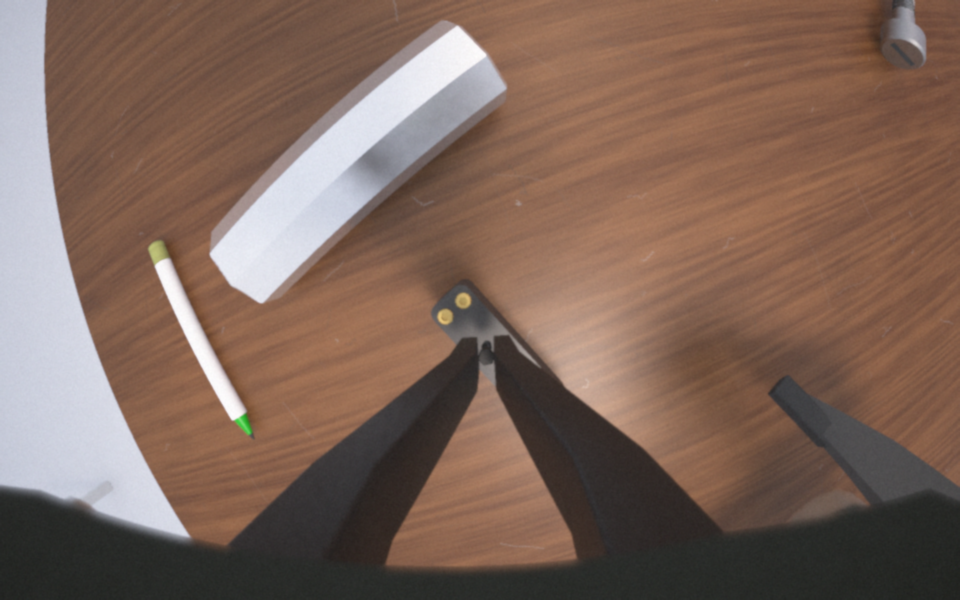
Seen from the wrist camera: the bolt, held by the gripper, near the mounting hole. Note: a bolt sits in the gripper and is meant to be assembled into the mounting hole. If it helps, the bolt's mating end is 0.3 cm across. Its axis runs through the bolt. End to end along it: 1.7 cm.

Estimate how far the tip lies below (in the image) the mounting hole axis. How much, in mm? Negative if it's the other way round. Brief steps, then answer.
Tip at [487, 344], mounting hole at [486, 347]
Gap along the axis ≈ 9.1 mm
Pushed straight in, it lands at [487, 338]
Its miss has a component of 8.9 px toward the top of the picture
Scale that way ≈ 2.72 px/mm
Offset = 8.9 / 2.72 = 3.3 mm
So: -3.3
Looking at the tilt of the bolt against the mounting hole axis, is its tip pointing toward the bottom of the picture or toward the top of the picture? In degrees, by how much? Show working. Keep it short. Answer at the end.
Tip at [487, 344]
10 mm back along its center line: [486, 352]
If it were straight, that would be at [486, 352]
The difference has a component of 0.0 px toward the bottom of the picture
At about 3.07 px/mm, that's 0.0 / 3.07 = 0.0 mm
Its back end leans asin(0.0 / 10) = 0° that way
So: 0°
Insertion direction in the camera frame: [0.03, -0.14, 0.99]
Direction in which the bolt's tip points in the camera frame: [0.03, -0.14, 0.99]
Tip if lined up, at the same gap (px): [486, 353]
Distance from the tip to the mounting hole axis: 3.3 mm
